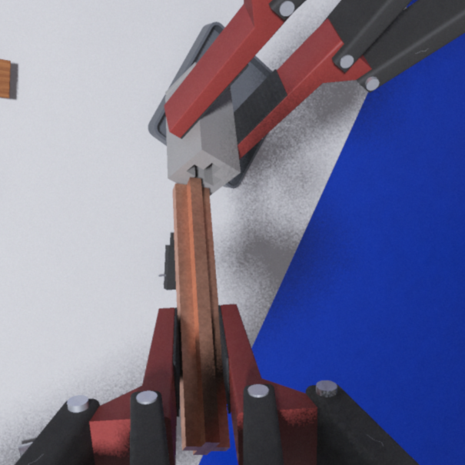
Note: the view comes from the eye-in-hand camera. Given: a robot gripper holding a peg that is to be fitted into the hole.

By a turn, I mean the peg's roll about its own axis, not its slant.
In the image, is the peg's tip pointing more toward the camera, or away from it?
away
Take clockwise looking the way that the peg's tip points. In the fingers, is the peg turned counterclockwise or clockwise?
clockwise
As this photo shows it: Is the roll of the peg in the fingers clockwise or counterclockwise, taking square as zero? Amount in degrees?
17° clockwise
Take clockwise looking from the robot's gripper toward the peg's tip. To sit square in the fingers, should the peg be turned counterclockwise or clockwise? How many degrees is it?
17° counterclockwise
